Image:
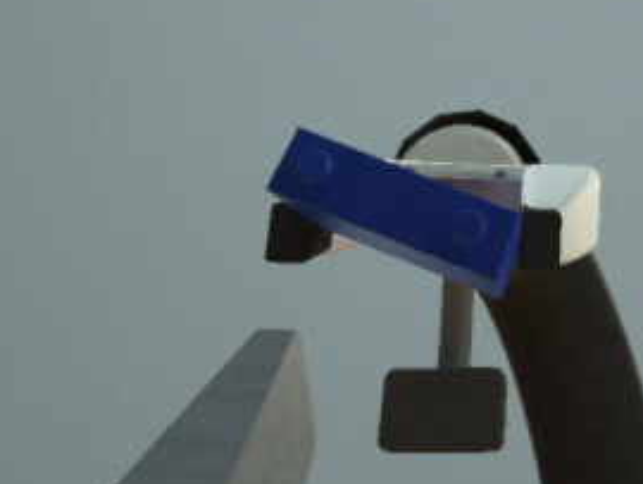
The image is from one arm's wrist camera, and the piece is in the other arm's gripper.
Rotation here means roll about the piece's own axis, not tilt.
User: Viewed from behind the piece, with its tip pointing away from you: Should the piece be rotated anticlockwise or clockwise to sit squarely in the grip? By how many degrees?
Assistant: Clockwise, 19 degrees
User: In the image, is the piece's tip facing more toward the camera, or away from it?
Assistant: Toward
